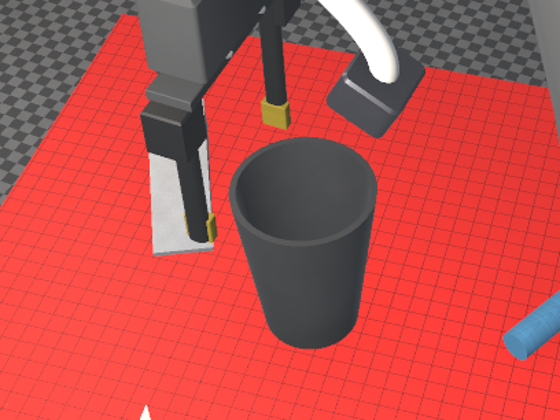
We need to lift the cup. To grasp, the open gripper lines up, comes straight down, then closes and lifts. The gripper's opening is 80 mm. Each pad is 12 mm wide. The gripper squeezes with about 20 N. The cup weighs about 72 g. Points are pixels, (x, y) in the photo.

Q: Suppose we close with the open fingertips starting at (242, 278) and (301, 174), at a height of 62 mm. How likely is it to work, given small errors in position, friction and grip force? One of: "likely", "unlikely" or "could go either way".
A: could go either way
